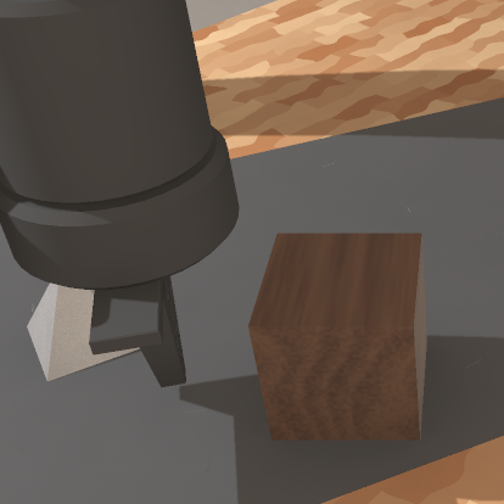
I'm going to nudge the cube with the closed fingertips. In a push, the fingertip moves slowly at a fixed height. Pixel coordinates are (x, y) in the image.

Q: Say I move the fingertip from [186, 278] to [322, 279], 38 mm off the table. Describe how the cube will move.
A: It slides, and turns clockwise by about 20° (seen from above).
